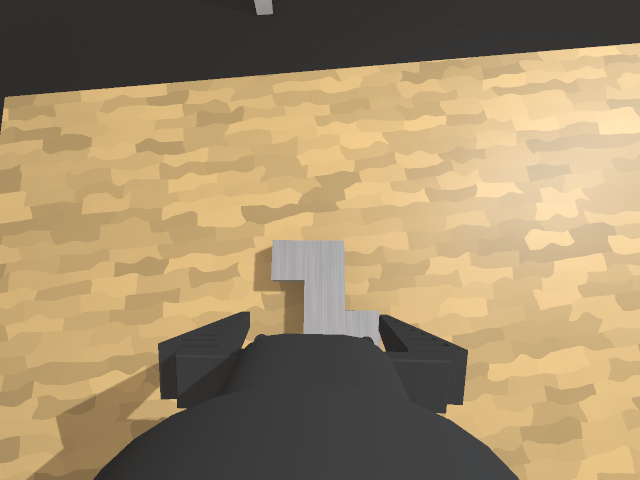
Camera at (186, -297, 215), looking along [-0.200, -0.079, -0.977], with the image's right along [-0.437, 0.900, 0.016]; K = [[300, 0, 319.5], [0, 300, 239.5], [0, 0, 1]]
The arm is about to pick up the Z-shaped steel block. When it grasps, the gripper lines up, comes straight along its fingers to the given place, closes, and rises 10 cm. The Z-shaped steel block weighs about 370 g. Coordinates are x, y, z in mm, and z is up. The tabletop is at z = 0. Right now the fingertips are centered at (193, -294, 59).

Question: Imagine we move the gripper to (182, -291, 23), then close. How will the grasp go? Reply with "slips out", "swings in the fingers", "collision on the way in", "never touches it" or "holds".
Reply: never touches it
